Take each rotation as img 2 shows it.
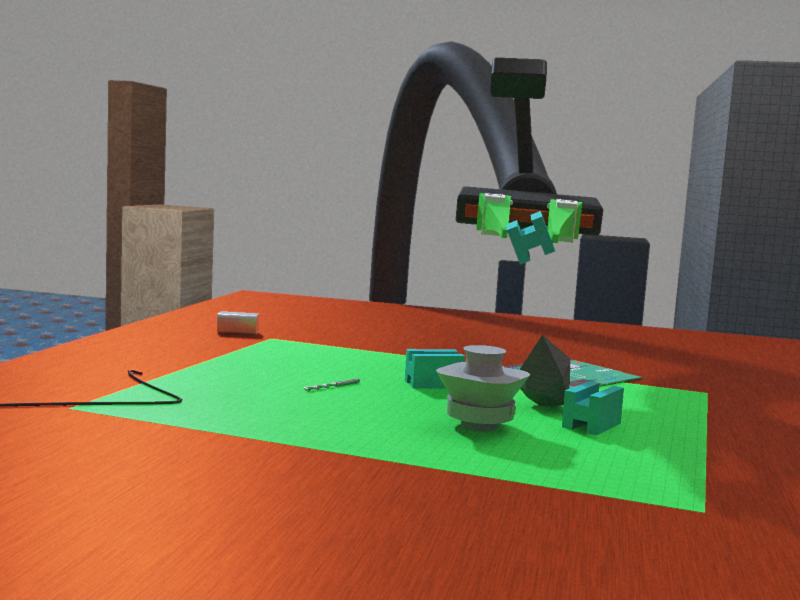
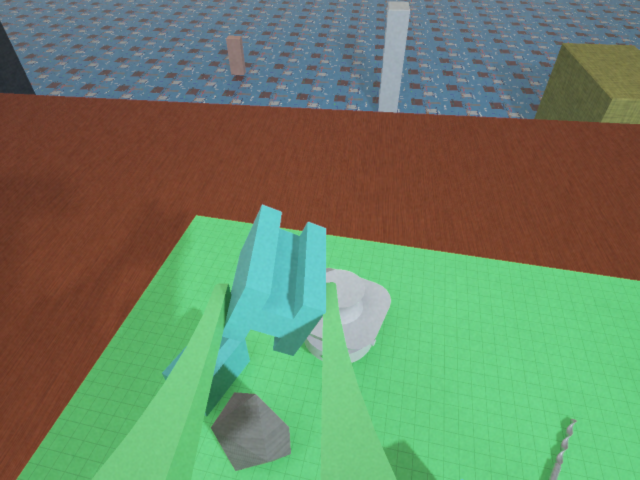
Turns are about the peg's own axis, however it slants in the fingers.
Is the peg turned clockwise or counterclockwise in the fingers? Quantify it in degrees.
Clockwise, 27°
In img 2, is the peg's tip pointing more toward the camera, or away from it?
Away
